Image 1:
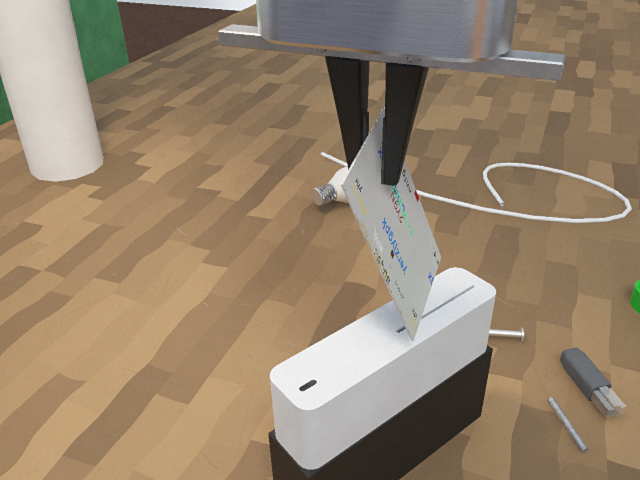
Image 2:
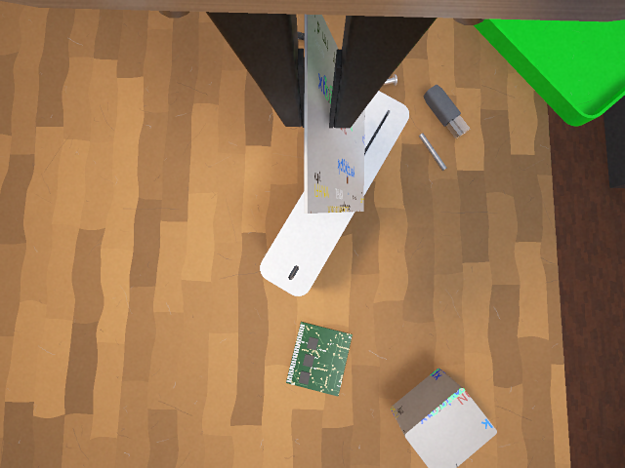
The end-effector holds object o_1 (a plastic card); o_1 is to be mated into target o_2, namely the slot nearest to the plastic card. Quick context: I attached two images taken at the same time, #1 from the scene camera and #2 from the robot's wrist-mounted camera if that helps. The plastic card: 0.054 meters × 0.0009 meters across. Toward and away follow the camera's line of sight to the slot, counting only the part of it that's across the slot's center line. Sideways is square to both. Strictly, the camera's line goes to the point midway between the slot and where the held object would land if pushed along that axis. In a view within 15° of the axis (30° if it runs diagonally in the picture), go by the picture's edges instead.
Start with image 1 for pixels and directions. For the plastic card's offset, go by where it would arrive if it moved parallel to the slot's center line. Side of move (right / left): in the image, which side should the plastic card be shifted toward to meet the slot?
Right

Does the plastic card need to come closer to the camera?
No.

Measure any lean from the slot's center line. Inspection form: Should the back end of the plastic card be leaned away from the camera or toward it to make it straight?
The back end should be leaned 7° away from the camera.

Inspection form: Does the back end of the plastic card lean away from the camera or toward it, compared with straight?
The back end leans 7° toward the camera.

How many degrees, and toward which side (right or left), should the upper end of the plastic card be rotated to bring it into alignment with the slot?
20° to the right

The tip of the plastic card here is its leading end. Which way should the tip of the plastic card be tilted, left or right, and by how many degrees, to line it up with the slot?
Left, 20 degrees

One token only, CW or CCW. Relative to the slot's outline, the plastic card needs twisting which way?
CW

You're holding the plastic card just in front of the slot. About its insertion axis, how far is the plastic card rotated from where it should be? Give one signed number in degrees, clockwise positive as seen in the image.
-29°
